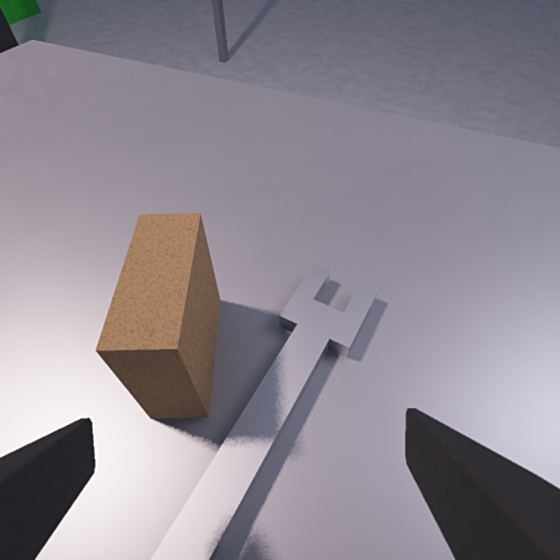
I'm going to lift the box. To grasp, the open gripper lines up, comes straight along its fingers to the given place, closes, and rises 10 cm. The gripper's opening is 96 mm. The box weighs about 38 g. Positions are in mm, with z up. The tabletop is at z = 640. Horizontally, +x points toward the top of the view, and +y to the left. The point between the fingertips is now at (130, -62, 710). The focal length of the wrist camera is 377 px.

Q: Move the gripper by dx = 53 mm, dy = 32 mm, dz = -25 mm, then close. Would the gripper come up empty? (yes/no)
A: no

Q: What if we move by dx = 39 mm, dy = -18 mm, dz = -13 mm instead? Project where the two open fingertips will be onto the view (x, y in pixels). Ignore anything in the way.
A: (182, 350) and (421, 344)
